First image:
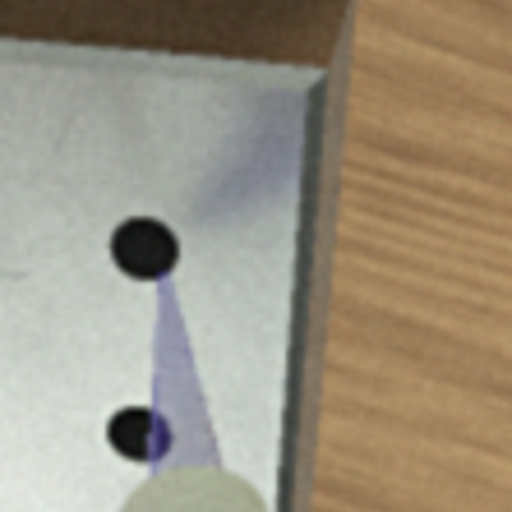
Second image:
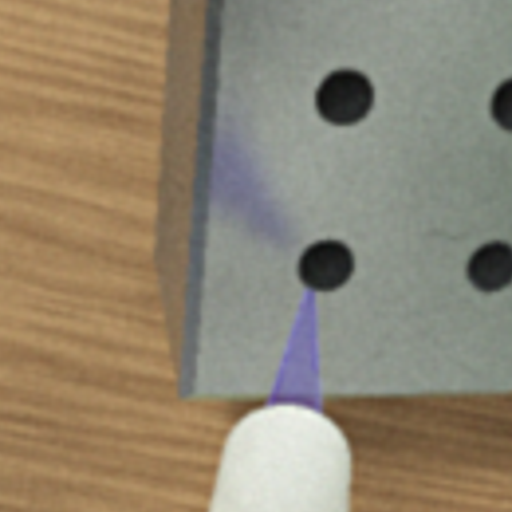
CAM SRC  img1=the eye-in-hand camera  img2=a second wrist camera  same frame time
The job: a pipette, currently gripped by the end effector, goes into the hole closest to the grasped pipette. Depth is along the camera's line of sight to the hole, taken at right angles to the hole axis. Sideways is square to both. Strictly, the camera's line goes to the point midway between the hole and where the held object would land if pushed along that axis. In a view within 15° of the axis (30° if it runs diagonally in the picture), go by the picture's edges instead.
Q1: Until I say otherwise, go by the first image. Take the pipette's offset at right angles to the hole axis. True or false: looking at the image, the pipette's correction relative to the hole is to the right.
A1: False
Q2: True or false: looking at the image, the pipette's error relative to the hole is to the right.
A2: True
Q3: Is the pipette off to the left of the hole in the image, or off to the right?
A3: It's off to the right.
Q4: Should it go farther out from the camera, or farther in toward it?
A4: Farther out from the camera, 1.5 mm.
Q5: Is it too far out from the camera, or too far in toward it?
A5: Too far in toward the camera, 1.5 mm.
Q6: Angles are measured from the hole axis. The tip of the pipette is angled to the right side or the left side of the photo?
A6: It is angled to the left side.
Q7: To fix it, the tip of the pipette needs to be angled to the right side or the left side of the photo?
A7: It needs to be angled to the right side.
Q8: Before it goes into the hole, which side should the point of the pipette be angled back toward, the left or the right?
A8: It should be angled back toward the right.
